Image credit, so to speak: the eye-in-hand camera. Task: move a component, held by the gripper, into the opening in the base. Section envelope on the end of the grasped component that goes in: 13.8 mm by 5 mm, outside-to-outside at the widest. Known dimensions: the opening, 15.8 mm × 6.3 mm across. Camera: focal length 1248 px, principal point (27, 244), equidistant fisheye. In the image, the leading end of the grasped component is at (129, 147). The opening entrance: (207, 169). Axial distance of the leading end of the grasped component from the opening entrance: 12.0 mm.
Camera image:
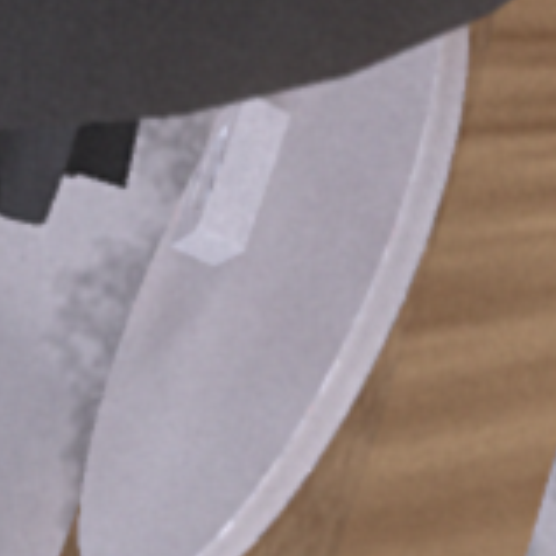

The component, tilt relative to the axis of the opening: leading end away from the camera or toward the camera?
away
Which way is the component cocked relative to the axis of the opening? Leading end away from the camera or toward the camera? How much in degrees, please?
away, 10°
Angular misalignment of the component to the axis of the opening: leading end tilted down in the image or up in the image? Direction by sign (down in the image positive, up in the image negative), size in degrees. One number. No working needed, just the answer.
-7
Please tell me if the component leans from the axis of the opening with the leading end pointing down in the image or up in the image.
up
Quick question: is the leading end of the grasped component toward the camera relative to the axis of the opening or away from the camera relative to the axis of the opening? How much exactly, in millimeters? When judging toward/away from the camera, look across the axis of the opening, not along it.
Unclear from this view: probably between 6.0 mm toward and 4.0 mm away. I'd look again from closer, or from another side.
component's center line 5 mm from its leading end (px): (98, 138)
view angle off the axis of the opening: 77°
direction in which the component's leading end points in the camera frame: [0.93, 0.26, 0.26]
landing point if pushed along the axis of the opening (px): (201, 181)
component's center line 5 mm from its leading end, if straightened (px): (98, 133)
